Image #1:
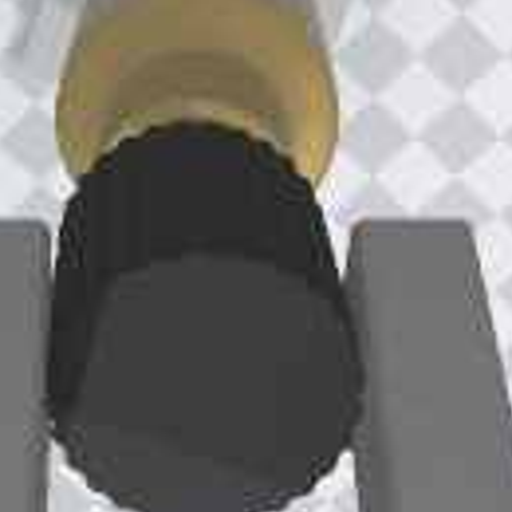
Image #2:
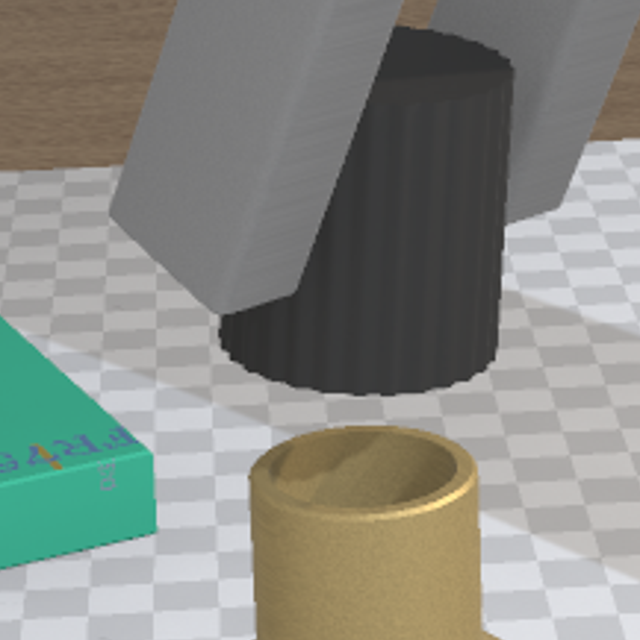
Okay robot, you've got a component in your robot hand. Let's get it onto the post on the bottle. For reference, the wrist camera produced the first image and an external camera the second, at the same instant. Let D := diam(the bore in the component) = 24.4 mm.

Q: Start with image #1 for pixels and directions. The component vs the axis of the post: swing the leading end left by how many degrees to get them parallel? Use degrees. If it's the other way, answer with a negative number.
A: -3.2

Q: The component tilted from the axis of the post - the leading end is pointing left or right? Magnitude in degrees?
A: Left, 3.2 degrees
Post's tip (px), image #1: [193, 197]
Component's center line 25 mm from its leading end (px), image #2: [369, 109]
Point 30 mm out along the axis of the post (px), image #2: [352, 193]

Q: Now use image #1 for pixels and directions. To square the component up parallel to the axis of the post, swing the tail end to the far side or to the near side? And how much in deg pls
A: Near side, 3.3 degrees
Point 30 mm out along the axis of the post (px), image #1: [188, 310]
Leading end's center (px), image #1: [191, 244]
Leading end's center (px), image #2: [358, 342]
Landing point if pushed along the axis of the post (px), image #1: [193, 196]
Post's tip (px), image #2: [363, 468]
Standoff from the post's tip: 13.9 mm
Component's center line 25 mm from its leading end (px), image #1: [202, 367]
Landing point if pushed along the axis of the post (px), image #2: [362, 468]
